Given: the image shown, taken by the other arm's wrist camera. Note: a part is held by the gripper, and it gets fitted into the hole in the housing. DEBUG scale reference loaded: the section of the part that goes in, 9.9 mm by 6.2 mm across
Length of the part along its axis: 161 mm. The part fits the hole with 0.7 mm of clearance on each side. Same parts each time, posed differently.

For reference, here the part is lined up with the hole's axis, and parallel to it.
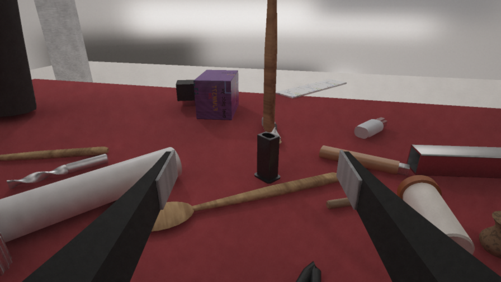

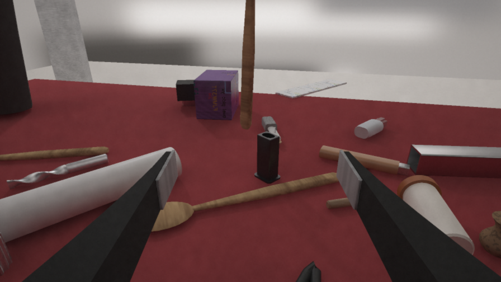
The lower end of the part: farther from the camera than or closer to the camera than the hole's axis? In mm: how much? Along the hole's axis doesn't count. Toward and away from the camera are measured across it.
7.9 mm farther
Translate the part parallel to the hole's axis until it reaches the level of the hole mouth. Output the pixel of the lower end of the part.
(245, 131)
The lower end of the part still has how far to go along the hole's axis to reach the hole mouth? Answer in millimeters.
2.5 mm

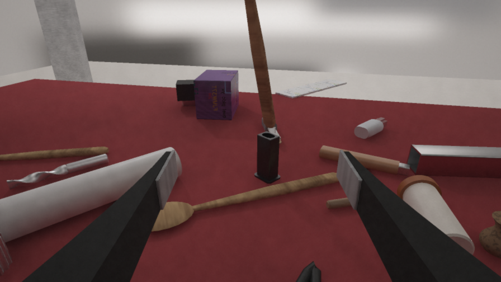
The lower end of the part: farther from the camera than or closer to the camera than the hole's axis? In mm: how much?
1.4 mm farther
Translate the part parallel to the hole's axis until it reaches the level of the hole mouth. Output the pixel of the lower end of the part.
(270, 134)
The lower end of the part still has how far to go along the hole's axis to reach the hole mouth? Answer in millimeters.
6.7 mm

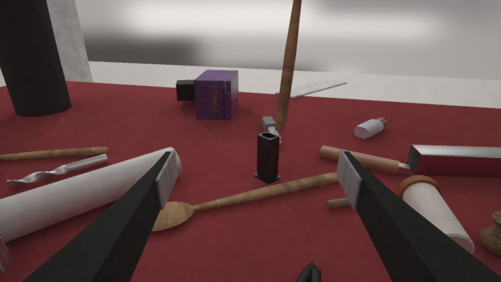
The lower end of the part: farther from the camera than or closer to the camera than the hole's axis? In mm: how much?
9.1 mm farther
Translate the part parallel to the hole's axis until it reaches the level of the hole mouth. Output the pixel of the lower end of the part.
(279, 131)
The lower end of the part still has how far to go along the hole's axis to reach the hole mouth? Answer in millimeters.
1.6 mm

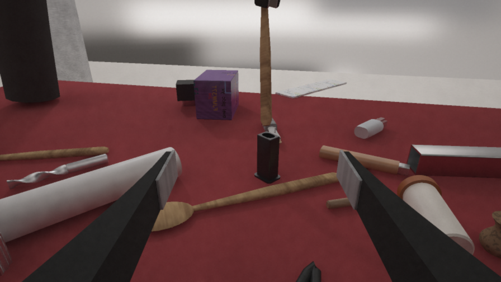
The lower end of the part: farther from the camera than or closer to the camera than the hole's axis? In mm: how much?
2.8 mm farther
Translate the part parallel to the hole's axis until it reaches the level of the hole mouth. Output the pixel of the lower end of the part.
(266, 133)
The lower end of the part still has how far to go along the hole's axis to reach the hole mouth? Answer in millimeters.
7.0 mm

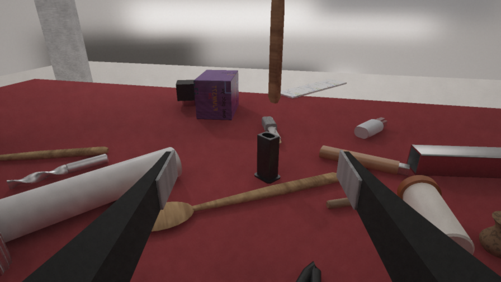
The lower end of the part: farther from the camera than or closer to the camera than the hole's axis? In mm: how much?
2.9 mm closer
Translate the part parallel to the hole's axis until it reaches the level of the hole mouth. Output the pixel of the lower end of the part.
(272, 137)
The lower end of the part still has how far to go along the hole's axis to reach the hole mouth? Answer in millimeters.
27.6 mm

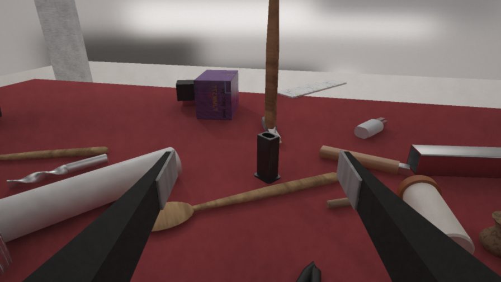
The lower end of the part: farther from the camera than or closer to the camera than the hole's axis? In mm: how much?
1.2 mm closer
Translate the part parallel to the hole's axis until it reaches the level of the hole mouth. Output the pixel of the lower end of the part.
(269, 136)
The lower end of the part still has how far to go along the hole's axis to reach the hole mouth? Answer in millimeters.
6.7 mm

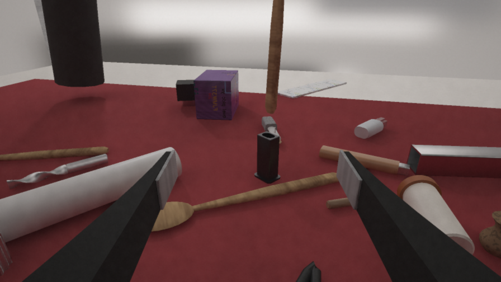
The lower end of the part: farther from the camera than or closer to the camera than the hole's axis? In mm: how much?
5.5 mm closer
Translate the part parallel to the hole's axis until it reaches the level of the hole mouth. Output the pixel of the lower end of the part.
(269, 138)
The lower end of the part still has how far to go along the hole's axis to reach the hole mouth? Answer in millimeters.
20.4 mm
